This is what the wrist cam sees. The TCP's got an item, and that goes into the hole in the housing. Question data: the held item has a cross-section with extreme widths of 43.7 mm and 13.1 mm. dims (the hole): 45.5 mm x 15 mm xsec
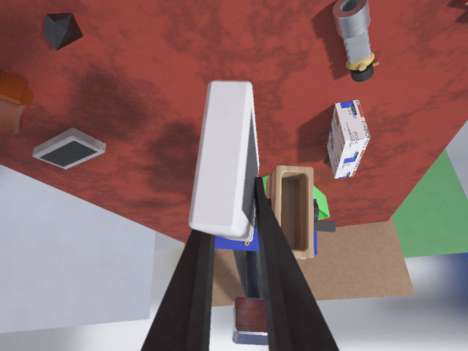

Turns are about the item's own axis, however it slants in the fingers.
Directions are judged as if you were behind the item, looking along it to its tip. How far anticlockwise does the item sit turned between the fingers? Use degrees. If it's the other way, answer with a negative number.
-7
